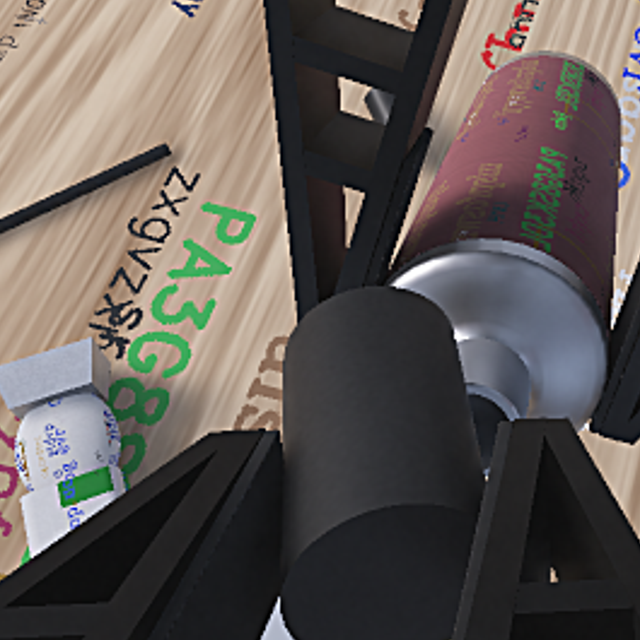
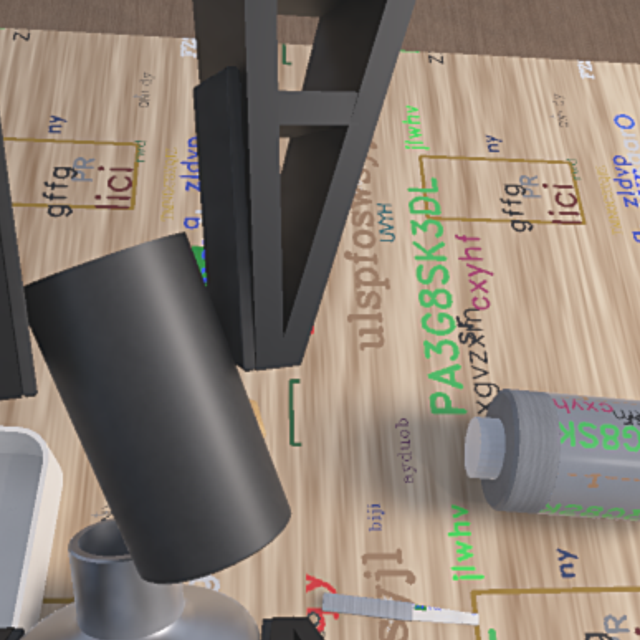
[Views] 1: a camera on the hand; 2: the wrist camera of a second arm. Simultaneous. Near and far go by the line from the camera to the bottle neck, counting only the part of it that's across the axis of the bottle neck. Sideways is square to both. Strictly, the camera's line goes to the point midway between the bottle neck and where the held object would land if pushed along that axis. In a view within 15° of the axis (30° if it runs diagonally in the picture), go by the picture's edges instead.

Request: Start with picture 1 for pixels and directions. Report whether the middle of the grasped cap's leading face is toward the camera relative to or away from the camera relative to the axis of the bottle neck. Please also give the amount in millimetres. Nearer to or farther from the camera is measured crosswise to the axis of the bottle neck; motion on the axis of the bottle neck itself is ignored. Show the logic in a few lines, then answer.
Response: Picture 1: leading end at (371, 354), bottle neck at (465, 433)
Picture 2: leading end at (216, 541), bottle neck at (123, 536)
Let g be the gap along the axis, d the offset away from picture 1's camera, and s the offset to the right in picture 1
s ≈ -11.1 mm
In picture 1 it looks -5.3 mm out along the axis: 0.57 g + 0.82 d + 0.07 s = -5.3
In picture 2 it looks -1.8 mm out along the axis: 0.91 g + 0.39 d + 0.11 s = -1.8
Solving: g = 2.5 mm, d = -7.2 mm
So: Toward, 7.2 mm
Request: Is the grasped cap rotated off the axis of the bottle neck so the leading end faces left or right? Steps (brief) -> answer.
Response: Leading end at (371, 354)
20 mm back along its center line: (386, 504)
If it were straight, that would be at (312, 484)
The difference has a component of 77.1 px right
At about 12.93 px/mm, that's 77.1 / 12.93 = 6.0 mm
Its rear end leans asin(6.0 / 20) = 17° that way, so its leading end points left
So: Left
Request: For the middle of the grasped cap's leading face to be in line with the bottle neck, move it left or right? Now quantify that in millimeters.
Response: Right, 11.1 mm
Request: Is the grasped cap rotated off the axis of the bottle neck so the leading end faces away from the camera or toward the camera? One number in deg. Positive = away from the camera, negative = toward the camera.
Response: -2
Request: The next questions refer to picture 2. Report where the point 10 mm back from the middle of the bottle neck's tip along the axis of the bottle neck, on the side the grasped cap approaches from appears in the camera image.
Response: (113, 448)
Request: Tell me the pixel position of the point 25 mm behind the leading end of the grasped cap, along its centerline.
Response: (117, 298)
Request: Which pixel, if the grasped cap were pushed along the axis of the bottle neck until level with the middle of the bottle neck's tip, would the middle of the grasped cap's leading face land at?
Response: (218, 564)
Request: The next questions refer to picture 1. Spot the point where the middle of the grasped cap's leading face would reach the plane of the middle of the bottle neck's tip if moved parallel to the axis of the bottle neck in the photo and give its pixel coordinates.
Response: (377, 341)
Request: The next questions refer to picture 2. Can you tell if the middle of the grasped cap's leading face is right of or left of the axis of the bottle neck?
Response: Right
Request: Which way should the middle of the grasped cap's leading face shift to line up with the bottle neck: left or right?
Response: Left
